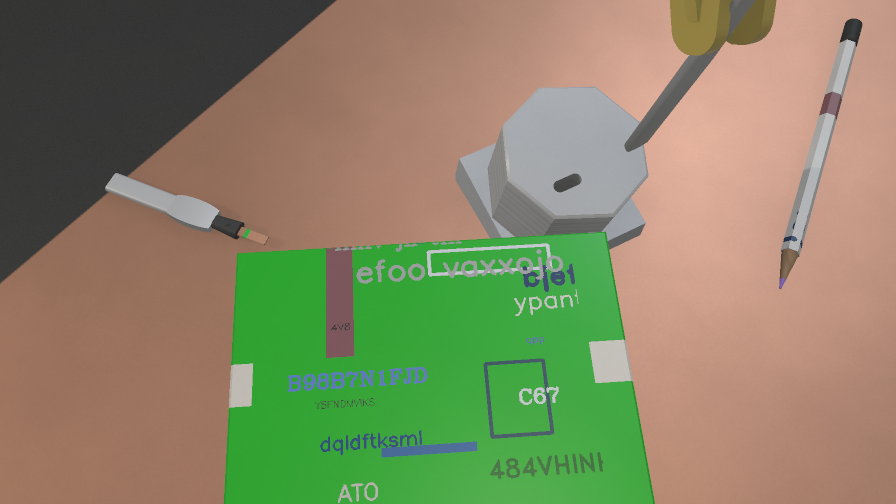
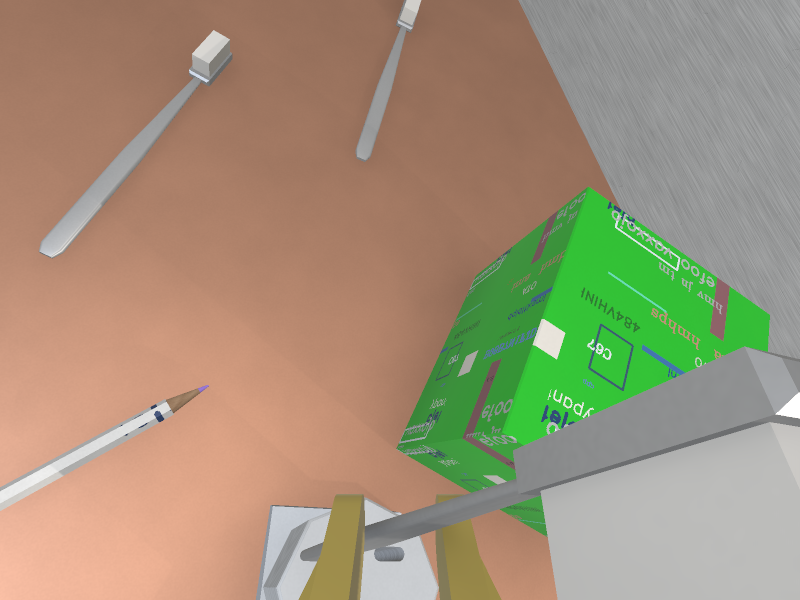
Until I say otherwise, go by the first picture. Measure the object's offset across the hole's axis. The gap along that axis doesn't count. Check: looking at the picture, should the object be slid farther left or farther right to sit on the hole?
Farther left
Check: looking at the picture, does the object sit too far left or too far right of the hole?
Too far right
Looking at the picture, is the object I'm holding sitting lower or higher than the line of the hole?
higher
